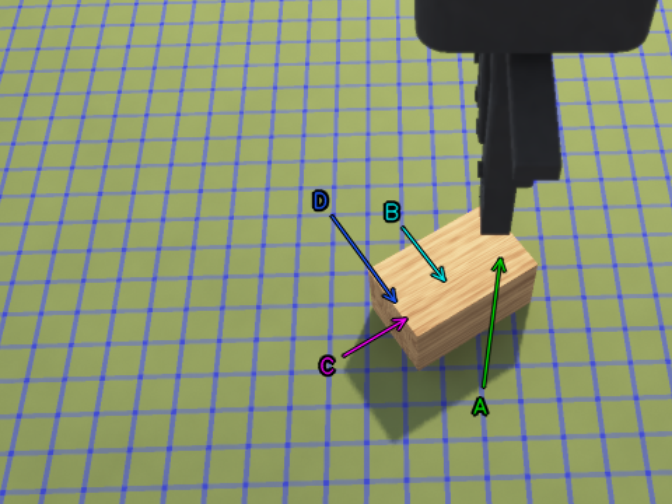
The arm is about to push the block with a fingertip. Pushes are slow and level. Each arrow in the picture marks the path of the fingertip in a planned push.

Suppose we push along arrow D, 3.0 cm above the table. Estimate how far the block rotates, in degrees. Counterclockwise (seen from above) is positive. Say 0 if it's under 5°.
27
